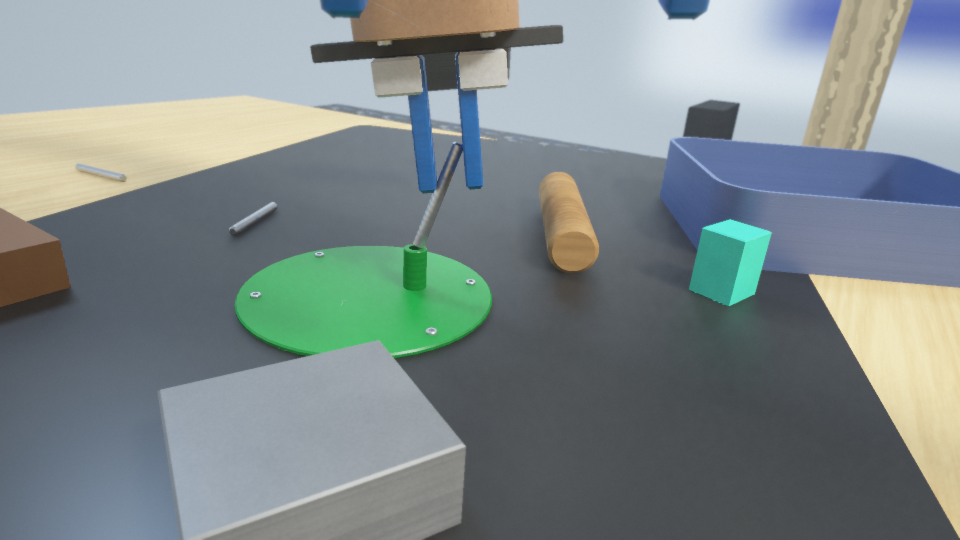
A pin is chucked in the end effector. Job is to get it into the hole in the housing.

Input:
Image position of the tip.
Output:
(417, 246)
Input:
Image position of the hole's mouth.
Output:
(415, 247)
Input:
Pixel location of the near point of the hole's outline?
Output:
(415, 250)
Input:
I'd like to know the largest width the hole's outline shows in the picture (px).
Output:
13 px
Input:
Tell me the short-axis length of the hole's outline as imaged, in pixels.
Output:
5 px
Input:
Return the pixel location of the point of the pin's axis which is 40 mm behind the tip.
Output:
(453, 157)
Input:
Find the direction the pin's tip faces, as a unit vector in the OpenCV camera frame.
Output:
[-0.38, 0.86, 0.34]
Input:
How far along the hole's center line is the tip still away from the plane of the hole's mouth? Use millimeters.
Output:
0.7 mm
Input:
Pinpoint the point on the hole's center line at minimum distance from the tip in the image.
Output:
(415, 246)
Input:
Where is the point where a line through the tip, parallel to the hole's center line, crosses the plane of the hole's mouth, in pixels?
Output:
(417, 248)
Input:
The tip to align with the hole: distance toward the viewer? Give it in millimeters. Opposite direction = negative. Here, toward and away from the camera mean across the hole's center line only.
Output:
-0.5
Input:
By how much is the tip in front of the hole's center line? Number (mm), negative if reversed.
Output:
+0.5
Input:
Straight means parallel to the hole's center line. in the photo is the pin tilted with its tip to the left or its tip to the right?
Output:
left
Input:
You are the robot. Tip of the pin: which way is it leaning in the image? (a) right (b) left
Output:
b
